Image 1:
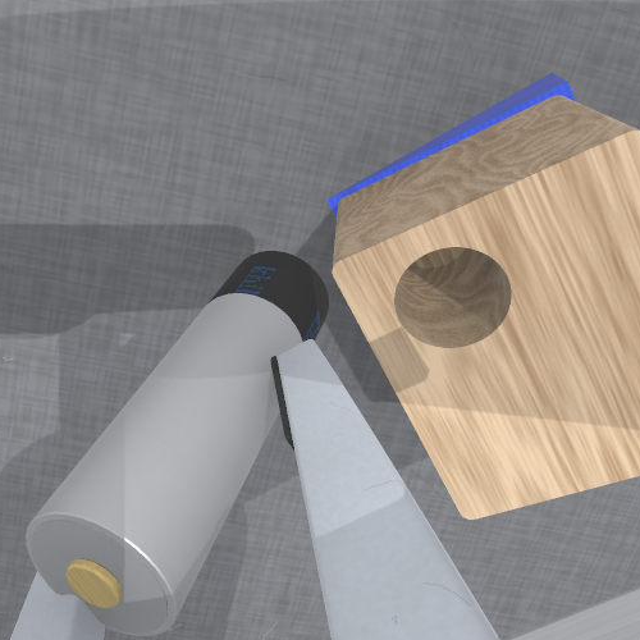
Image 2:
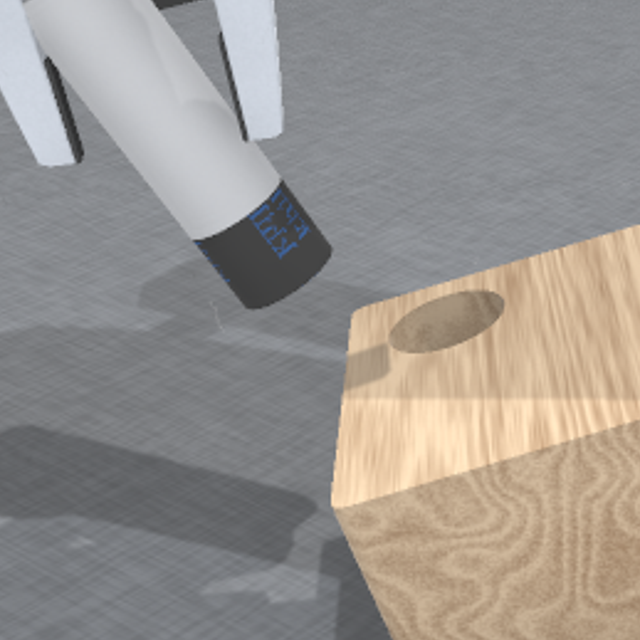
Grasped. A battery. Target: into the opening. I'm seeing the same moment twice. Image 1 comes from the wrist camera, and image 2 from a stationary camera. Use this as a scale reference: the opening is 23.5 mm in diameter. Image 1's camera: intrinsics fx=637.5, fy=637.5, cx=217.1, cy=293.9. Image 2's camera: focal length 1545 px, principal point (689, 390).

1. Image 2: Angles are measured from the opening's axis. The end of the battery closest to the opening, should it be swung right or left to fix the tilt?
It should be swung left.
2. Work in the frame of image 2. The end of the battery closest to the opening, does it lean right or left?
It leans right.
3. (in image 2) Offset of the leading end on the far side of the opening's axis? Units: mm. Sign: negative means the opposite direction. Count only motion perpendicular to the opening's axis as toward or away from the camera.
25
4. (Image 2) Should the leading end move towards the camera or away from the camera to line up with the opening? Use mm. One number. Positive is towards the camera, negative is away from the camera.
25
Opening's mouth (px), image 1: (451, 299)
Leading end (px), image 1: (279, 295)
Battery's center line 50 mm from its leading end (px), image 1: (171, 463)
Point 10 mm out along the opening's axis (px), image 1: (458, 320)
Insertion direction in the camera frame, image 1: [0.19, -0.41, 0.89]
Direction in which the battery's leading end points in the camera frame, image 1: [0.39, -0.48, 0.78]
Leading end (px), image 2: (289, 277)
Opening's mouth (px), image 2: (446, 320)
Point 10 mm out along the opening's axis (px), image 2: (429, 275)
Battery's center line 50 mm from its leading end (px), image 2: (130, 68)
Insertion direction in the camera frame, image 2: [0.25, 0.83, 0.50]
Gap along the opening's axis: 10 mm
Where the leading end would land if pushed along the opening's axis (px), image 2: (307, 319)
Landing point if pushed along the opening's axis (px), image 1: (284, 277)
